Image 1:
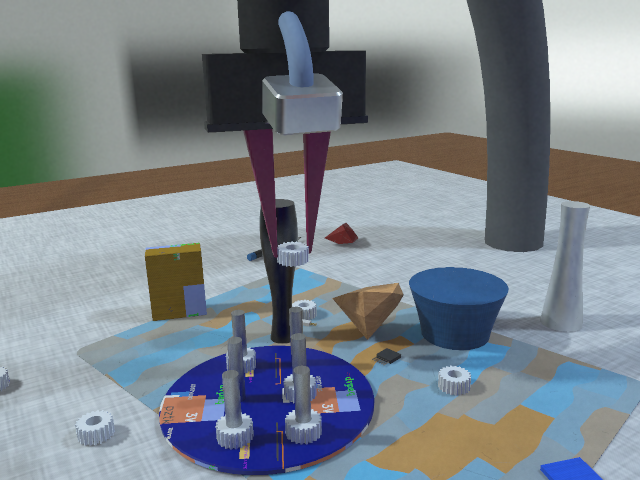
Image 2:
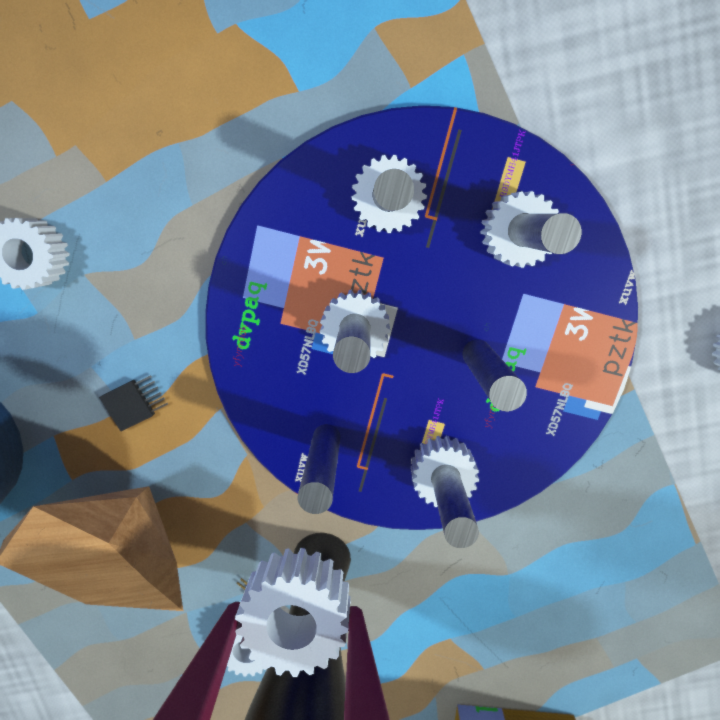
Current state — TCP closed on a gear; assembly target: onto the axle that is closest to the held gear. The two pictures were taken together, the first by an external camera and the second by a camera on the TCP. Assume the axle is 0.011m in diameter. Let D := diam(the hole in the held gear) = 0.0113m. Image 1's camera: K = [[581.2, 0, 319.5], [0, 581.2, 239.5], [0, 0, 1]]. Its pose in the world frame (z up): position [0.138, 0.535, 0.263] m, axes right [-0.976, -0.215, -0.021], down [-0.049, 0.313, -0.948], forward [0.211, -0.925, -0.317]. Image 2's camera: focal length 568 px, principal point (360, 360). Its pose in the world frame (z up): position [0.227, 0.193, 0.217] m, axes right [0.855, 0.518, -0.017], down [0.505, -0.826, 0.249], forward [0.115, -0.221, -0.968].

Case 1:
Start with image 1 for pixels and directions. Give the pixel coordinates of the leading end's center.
(292, 260)
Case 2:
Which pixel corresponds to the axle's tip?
(295, 309)
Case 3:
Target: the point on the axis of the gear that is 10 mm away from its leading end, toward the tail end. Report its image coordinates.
(292, 249)
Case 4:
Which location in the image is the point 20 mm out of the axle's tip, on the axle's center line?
(294, 287)
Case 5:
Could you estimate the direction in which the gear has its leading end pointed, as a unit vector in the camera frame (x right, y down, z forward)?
[-0.01, 0.93, 0.35]
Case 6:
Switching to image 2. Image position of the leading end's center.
(298, 595)
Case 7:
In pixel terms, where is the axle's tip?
(315, 498)
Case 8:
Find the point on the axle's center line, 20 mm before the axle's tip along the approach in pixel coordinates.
(308, 533)
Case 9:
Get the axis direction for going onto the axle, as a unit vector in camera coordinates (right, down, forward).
[0.02, -0.25, 0.97]
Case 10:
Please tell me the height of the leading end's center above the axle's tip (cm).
4.2 cm
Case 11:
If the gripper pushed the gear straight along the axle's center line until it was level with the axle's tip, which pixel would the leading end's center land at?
(314, 508)
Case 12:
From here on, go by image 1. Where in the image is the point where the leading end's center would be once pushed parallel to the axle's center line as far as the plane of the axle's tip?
(294, 307)
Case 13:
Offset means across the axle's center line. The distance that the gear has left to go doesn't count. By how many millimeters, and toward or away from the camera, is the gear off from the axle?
4 mm away from the camera.
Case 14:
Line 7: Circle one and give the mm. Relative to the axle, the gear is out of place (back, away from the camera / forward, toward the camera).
Back, away from the camera, 4 mm
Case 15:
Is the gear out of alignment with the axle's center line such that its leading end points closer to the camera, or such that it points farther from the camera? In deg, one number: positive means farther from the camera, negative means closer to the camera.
+2
